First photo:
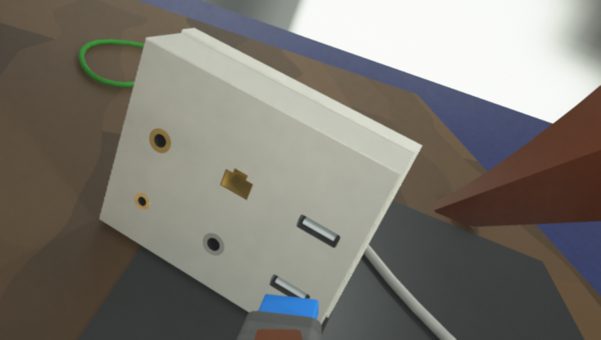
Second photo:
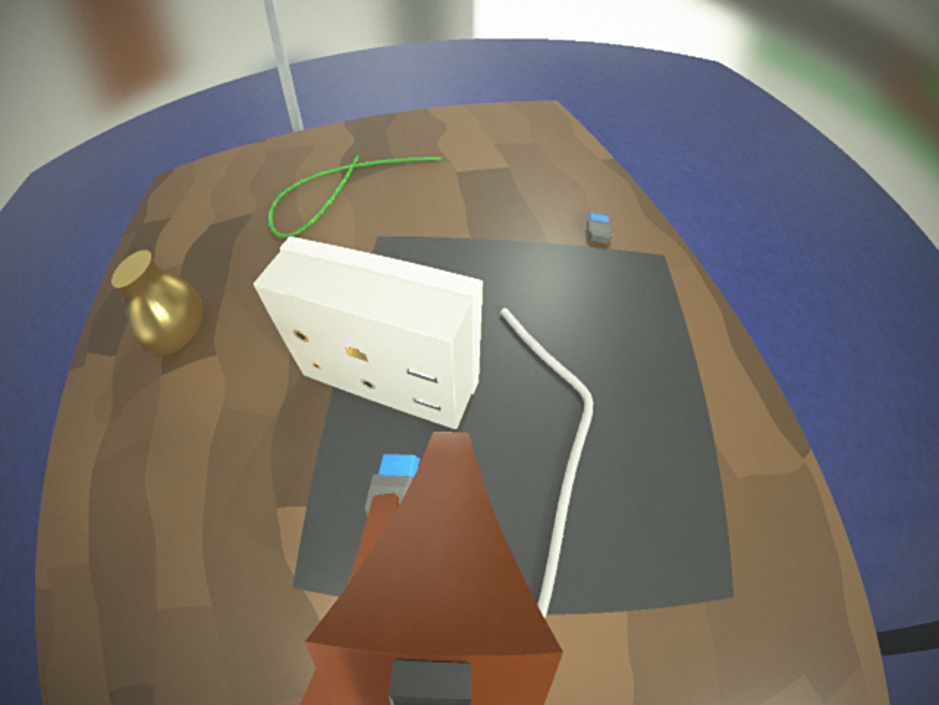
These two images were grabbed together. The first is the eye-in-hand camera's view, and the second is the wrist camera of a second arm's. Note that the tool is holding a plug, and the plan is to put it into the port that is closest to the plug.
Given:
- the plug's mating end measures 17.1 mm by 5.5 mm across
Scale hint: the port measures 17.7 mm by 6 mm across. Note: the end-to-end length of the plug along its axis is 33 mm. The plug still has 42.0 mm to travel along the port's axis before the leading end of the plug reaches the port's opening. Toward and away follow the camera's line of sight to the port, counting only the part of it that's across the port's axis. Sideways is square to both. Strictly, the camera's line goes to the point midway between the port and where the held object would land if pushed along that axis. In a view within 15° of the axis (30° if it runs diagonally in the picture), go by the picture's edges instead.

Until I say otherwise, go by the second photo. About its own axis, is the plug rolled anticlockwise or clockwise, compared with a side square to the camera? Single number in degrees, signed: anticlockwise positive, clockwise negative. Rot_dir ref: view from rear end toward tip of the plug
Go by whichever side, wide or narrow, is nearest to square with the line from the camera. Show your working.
Across its tip, its midline runs from (385, 456) to (417, 457)
Square to the camera, that would run from (383, 452) to (419, 461)
So it's rolled about 34° anticlockwise
Final answer: +34
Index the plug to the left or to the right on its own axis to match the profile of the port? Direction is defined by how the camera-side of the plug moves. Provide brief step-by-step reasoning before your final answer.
Across its tip, its midline runs from (385, 456) to (417, 457)
Matched to the port, that would run from (383, 453) to (419, 459)
So it's rolled about 22° to the left
Final answer: right
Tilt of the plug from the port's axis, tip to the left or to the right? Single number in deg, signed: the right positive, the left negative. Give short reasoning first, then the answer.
Tip at (401, 456)
10 mm back along its center line: (396, 477)
If it were straight, that would be at (392, 476)
The difference has a component of 3.9 px to the right
At about 2.23 px/mm, that's 3.9 / 2.23 = 1.7 mm
Its rear end leans asin(1.7 / 10) = 10° that way, so its tip points to the left
Final answer: -10
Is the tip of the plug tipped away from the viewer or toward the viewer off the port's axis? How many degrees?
away, 4°
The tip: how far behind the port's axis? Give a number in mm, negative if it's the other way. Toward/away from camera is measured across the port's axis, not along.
+0.3
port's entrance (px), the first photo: (317, 231)
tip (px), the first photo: (291, 303)
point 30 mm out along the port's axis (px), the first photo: (288, 267)
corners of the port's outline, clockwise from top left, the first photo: (300, 213), (341, 236), (335, 248), (295, 225)
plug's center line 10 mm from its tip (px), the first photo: (284, 323)
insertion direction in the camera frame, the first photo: [0.36, -0.30, 0.89]
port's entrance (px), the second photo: (421, 375)
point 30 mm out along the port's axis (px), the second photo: (396, 427)
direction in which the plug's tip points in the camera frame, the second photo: [0.16, -0.81, 0.56]
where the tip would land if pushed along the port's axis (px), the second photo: (435, 382)
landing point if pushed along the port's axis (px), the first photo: (332, 246)
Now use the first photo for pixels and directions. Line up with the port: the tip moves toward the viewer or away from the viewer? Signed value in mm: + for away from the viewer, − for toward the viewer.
-1.4
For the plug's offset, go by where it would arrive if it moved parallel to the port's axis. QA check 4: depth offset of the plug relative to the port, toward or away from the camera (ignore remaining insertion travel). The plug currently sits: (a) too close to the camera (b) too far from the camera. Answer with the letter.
b
